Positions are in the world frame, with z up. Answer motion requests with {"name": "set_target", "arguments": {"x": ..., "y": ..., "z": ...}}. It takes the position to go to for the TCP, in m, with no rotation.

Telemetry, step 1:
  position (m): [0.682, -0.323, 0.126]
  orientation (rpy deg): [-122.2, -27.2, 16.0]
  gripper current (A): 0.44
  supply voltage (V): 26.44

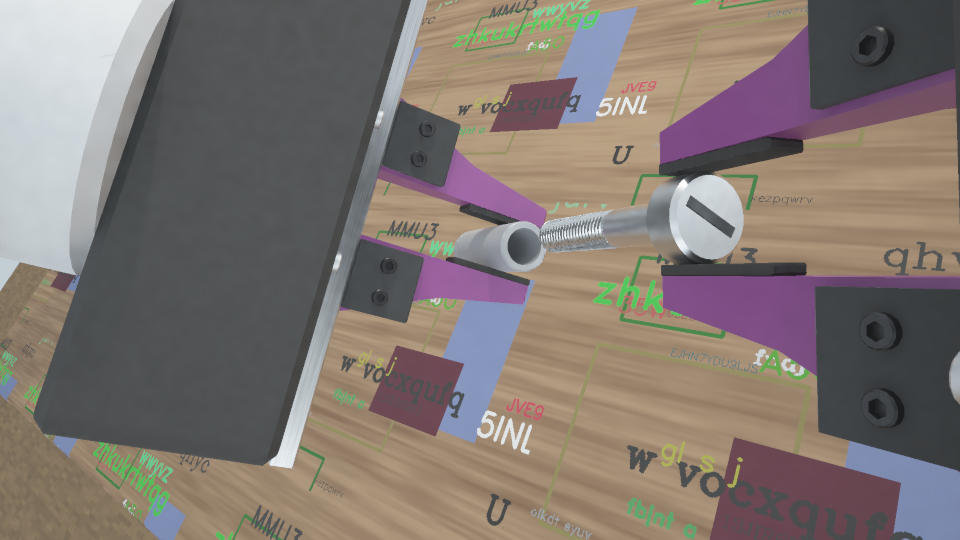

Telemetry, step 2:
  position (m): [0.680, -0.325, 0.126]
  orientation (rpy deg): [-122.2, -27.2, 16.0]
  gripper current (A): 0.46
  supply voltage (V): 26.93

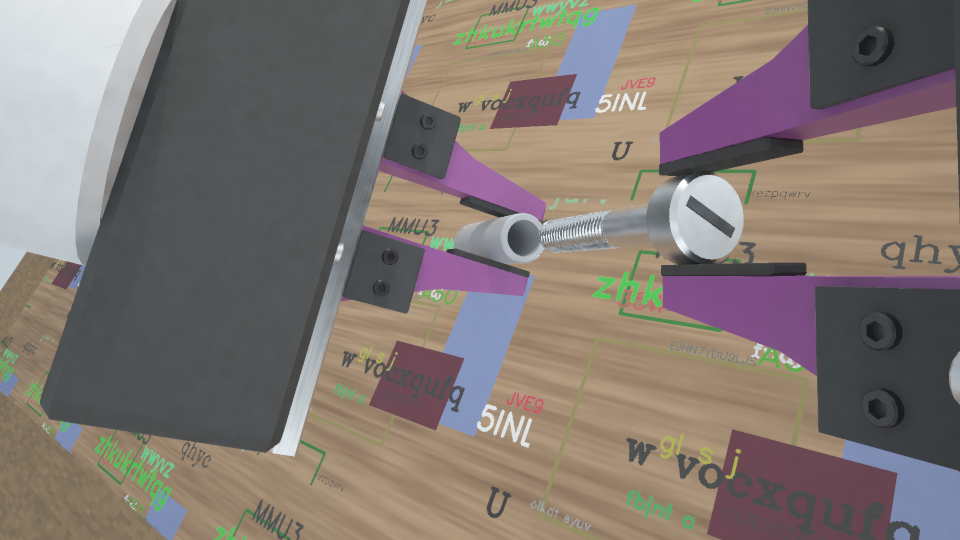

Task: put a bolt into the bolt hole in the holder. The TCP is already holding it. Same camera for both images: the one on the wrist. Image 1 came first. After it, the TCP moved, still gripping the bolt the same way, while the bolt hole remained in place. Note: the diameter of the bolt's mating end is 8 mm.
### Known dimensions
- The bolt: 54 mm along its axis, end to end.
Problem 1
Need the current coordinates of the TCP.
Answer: [0.680, -0.325, 0.126]

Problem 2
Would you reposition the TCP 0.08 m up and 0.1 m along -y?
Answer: {"name": "set_target", "arguments": {"x": 0.680, "y": -0.425, "z": 0.206}}

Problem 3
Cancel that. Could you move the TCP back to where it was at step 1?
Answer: {"name": "set_target", "arguments": {"x": 0.682, "y": -0.323, "z": 0.126}}
